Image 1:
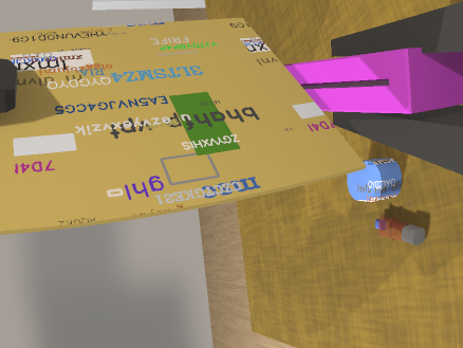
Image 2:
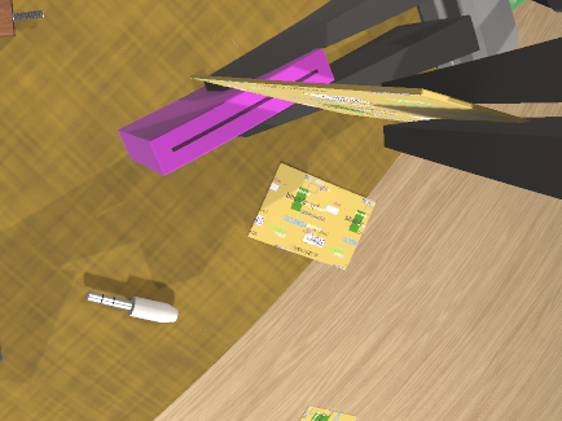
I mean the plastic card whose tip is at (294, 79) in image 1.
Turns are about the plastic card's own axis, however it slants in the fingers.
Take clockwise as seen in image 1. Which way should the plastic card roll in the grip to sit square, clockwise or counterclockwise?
Counterclockwise

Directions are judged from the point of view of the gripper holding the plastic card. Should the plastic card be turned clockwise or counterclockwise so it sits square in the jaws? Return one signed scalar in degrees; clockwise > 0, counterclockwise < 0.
-15

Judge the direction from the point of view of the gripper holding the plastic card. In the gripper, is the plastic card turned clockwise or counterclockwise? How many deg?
15 deg clockwise
